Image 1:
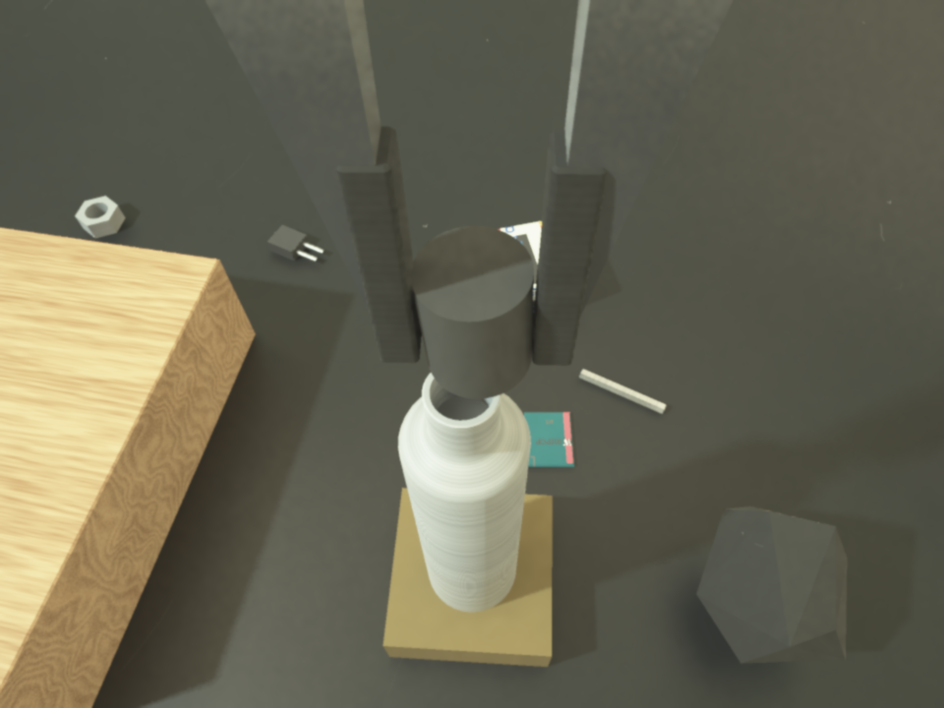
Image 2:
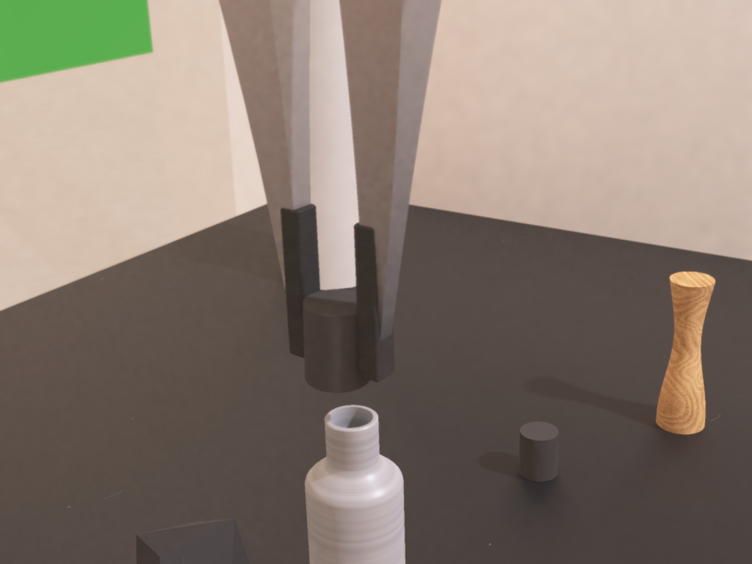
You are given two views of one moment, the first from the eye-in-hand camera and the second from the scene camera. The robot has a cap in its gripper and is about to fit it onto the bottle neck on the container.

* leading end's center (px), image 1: (479, 354)
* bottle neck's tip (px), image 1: (461, 391)
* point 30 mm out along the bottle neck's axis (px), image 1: (455, 290)
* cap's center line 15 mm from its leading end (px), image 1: (474, 300)
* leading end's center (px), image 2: (338, 377)
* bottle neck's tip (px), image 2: (351, 417)
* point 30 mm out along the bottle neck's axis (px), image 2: (346, 314)
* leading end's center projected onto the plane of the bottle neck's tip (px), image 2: (339, 415)
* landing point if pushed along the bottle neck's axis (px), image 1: (480, 387)
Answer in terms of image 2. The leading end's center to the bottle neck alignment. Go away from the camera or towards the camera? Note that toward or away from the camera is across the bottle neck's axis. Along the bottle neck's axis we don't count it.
towards
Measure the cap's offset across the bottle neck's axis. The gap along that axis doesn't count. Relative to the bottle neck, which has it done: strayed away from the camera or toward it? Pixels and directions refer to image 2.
away
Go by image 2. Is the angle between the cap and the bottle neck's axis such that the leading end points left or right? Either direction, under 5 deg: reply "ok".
ok
